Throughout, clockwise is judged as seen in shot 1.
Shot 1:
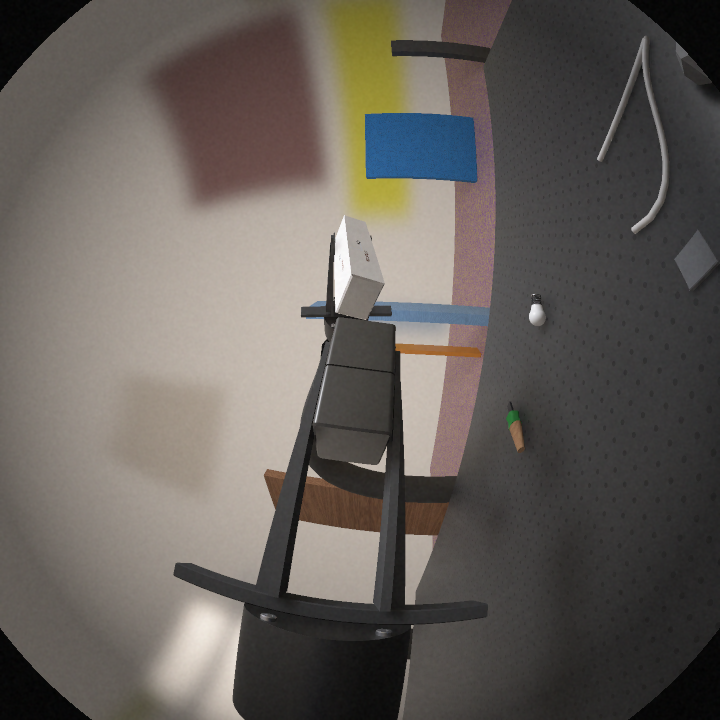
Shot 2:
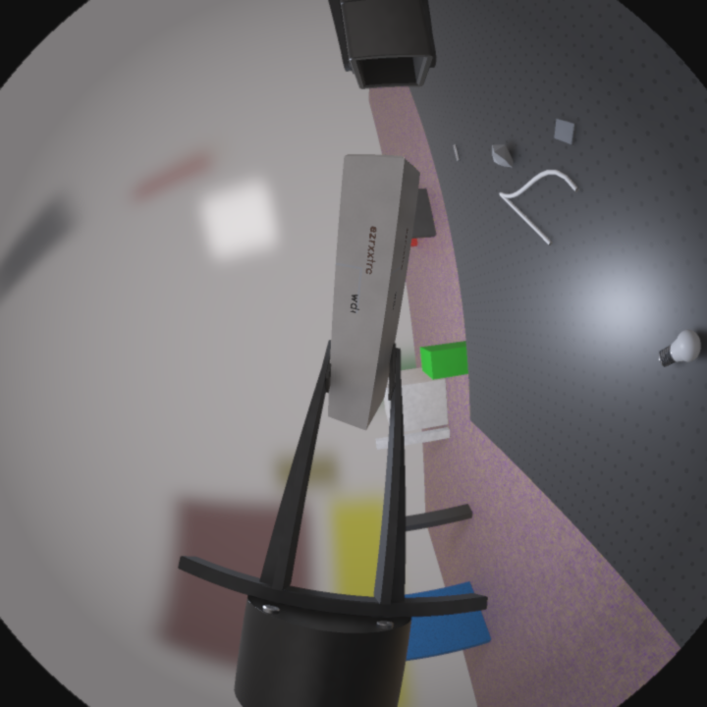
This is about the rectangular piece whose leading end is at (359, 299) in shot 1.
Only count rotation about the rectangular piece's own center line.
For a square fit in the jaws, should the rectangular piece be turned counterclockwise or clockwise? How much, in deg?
Counterclockwise, 18°
